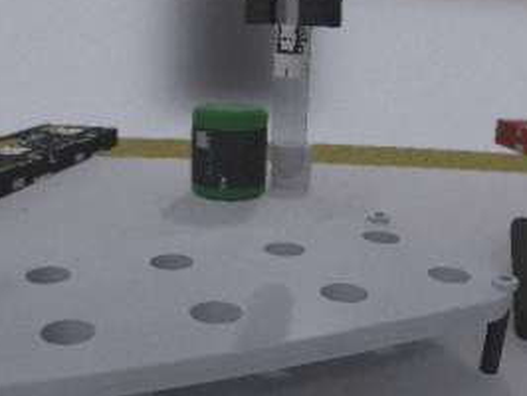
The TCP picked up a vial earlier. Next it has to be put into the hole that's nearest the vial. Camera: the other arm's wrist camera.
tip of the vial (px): (286, 176)
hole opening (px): (284, 249)
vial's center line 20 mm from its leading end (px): (290, 99)
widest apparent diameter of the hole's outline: 42 px
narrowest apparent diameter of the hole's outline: 14 px
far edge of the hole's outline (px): (284, 242)
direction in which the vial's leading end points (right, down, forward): [-0.03, 0.96, 0.28]
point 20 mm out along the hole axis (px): (288, 175)
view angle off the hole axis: 71°
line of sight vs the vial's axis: 76°
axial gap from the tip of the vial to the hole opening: 20 mm
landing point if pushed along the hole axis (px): (283, 249)
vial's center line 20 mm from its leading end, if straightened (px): (290, 99)
